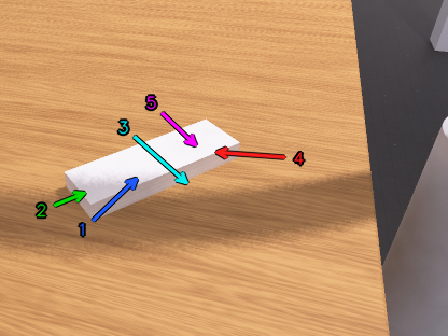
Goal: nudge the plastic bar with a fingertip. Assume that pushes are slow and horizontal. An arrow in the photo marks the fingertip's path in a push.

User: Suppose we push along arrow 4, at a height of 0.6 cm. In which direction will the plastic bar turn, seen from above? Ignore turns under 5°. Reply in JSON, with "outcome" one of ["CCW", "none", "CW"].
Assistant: {"outcome": "CCW"}
